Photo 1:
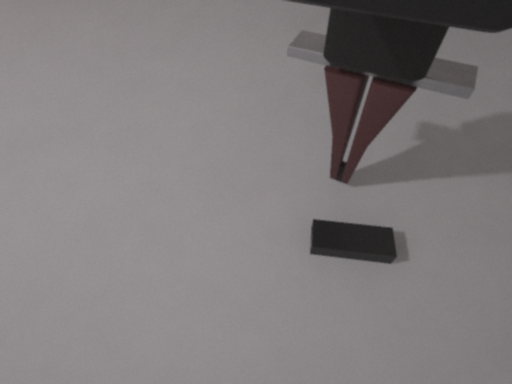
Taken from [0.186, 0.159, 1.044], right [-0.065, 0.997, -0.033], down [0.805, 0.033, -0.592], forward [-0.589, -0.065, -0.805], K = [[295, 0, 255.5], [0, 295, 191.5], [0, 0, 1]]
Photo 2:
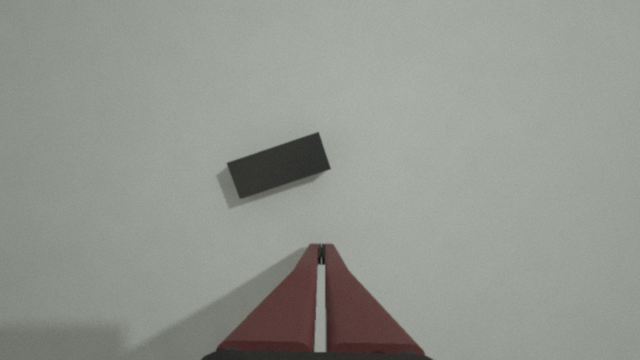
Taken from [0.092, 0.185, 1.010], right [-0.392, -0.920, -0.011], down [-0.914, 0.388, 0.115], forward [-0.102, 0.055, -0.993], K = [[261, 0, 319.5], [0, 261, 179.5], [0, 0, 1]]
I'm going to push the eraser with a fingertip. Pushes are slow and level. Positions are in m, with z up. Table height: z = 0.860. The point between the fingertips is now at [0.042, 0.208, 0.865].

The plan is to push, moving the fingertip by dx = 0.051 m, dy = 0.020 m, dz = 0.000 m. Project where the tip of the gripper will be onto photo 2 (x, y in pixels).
[253, 179]

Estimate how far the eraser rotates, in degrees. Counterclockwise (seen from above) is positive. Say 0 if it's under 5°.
-22

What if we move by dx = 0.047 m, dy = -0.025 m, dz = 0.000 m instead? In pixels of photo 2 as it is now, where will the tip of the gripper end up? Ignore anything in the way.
[330, 154]

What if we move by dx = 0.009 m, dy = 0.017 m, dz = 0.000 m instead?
[288, 244]
